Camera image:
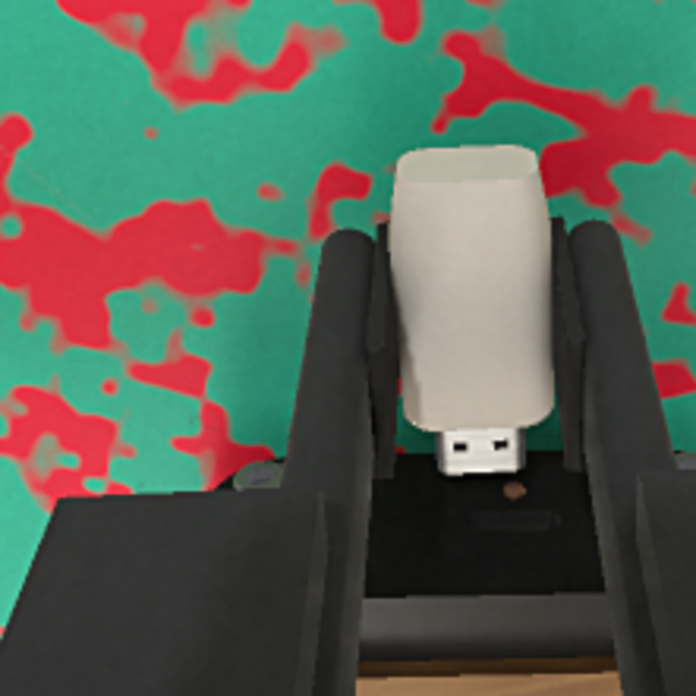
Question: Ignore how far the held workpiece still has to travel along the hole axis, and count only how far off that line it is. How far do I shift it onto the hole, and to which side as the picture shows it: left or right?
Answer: 3 mm to the right
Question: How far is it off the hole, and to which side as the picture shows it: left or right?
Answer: 3 mm to the left
